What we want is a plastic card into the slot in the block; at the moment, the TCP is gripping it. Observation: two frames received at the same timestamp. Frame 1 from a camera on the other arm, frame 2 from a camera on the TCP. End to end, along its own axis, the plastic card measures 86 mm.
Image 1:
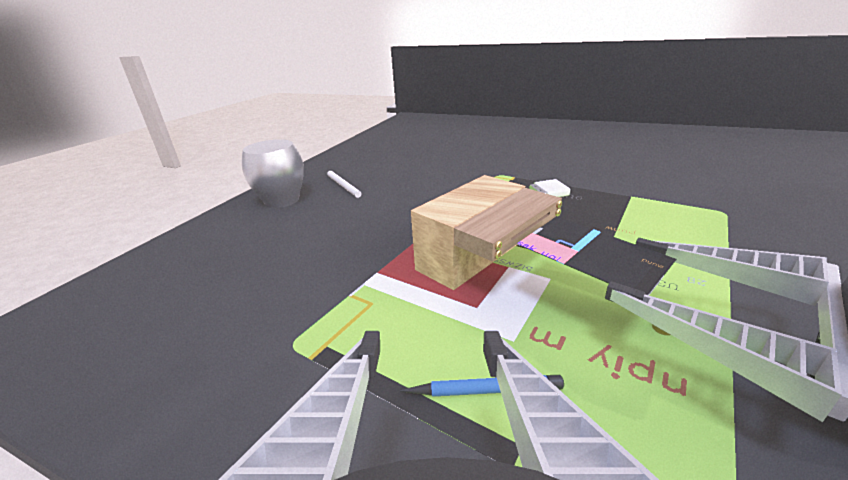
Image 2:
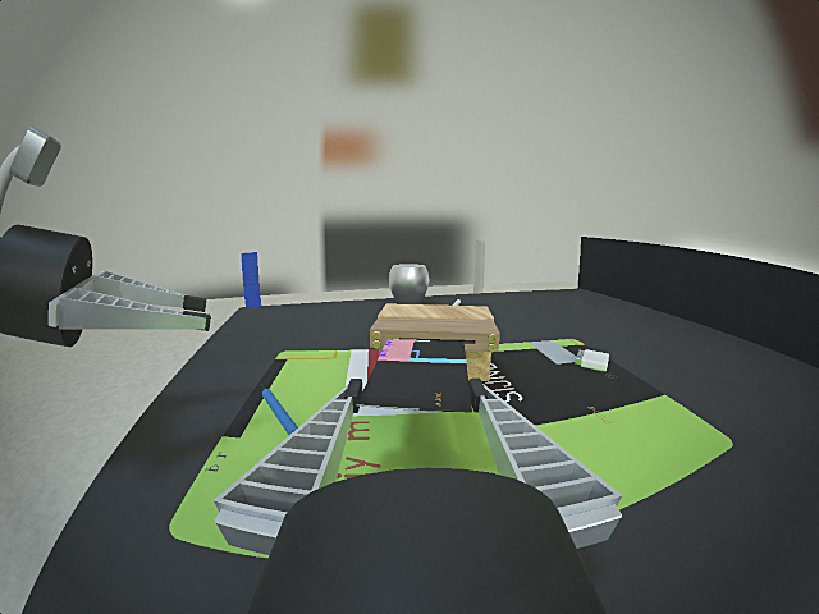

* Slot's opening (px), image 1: (531, 225)
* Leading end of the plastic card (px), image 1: (537, 229)
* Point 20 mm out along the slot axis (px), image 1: (555, 233)
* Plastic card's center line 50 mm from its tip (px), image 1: (604, 255)
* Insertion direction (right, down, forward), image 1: [-0.71, -0.32, 0.62]
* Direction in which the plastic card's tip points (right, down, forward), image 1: [-0.71, -0.36, 0.61]
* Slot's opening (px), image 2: (437, 341)
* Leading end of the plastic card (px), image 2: (425, 340)
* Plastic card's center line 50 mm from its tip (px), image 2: (419, 373)
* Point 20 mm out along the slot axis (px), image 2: (436, 351)
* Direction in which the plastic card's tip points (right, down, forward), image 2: [0.11, -0.27, 0.96]
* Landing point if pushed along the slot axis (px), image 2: (426, 336)
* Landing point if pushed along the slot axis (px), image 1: (526, 225)

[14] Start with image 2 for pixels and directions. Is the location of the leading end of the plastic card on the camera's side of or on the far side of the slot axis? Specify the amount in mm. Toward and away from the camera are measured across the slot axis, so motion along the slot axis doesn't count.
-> Camera's side, 3.0 mm

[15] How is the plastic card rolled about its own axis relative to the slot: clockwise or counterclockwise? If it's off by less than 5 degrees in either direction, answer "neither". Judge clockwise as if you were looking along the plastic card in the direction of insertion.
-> neither

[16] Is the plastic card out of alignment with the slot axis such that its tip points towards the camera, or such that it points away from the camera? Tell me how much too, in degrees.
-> Towards, 2 degrees

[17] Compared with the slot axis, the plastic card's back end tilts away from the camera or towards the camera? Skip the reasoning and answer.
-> Away

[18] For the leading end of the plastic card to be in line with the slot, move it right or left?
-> Right

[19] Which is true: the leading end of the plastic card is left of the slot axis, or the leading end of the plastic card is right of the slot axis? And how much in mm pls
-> Left, 8.5 mm

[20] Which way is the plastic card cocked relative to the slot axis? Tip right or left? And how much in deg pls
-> 0 degrees
